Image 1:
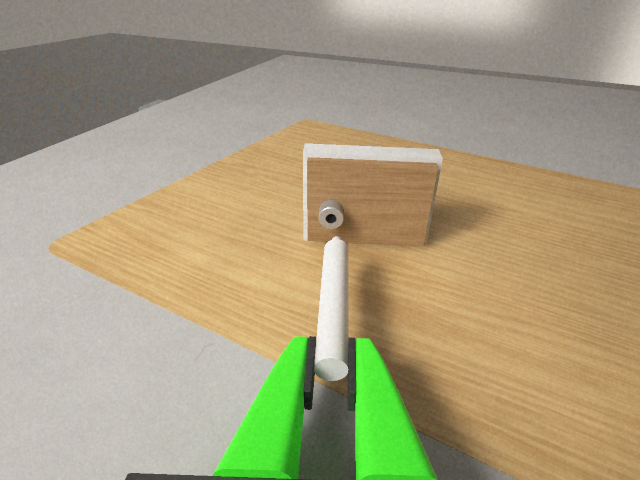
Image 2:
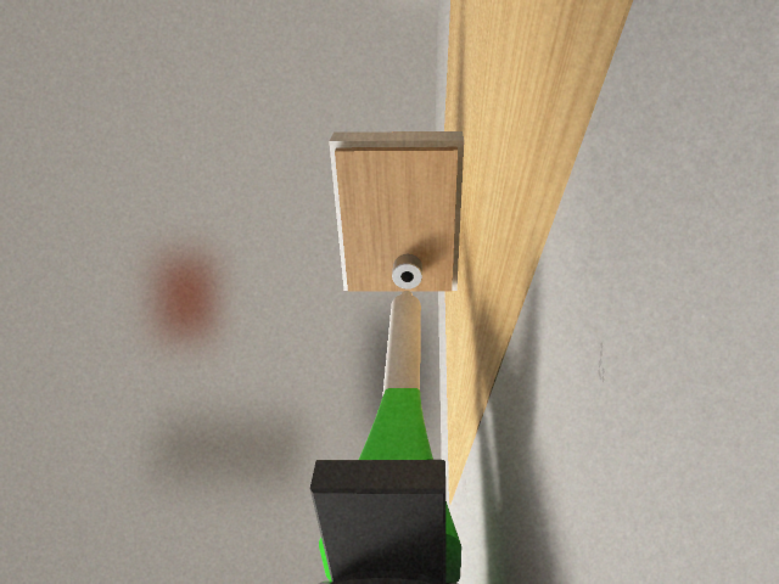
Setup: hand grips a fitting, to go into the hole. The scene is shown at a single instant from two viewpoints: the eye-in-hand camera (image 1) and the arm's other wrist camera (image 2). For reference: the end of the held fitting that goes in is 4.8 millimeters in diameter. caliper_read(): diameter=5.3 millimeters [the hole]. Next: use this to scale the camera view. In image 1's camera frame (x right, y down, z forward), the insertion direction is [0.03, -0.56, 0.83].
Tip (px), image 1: [336, 240]
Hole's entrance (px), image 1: [331, 218]
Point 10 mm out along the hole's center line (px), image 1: [330, 229]
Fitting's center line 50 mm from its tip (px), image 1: [333, 313]
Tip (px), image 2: [406, 295]
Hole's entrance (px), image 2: [407, 276]
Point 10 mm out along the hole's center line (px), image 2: [406, 289]
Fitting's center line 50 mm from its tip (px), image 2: [401, 384]
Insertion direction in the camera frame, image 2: [0.03, -0.56, 0.83]
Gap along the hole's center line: 19.5 mm
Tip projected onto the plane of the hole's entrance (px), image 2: [408, 269]
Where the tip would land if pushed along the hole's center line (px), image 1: [337, 219]
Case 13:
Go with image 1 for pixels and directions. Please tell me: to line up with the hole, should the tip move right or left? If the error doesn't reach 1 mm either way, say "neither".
Left
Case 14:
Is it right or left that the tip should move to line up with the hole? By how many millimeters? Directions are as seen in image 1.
Left, 3.4 mm
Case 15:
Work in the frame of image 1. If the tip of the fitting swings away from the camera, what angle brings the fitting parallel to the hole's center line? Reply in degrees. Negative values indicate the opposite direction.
0
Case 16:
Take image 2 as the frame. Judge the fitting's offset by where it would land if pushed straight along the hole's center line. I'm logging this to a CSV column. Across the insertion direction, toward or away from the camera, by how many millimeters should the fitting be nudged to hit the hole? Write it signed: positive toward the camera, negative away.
-3.5
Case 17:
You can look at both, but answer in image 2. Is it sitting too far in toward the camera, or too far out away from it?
Too far in toward the camera
